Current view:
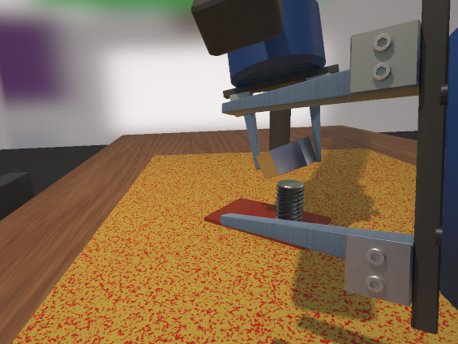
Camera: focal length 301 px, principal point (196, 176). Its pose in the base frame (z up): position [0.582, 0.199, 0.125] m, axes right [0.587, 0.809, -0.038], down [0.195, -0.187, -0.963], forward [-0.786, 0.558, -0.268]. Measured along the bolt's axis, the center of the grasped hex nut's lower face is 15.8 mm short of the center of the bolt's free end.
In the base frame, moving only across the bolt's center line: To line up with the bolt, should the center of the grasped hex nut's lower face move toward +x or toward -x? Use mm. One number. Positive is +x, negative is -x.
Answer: -9.0
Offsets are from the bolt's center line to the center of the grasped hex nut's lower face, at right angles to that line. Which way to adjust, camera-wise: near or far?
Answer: Far.
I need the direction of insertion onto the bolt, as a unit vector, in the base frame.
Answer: [0.00, 0.00, -1.00]
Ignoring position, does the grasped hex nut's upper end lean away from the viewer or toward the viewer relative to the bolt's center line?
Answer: away
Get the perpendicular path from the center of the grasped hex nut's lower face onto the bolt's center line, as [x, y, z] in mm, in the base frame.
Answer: [-9.0, 12.9, 0.0]
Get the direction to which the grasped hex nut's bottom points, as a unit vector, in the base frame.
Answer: [0.41, 0.08, -0.91]
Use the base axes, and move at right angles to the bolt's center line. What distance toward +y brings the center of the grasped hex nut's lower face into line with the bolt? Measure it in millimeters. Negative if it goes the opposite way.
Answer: +12.9
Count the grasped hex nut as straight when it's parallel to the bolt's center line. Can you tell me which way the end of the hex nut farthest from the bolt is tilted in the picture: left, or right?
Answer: Left
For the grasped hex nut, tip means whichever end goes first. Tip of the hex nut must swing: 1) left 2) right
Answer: 1
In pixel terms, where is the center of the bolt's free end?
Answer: (290, 183)
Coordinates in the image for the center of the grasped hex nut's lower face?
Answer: (290, 170)
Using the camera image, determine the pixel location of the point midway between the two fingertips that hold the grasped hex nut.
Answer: (287, 165)
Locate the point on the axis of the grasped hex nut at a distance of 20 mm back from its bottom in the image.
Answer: (281, 147)
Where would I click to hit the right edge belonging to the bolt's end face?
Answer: (303, 183)
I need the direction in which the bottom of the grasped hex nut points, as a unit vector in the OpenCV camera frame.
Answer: [0.34, 0.94, -0.03]
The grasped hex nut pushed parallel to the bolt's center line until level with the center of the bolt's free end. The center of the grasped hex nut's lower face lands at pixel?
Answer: (289, 188)
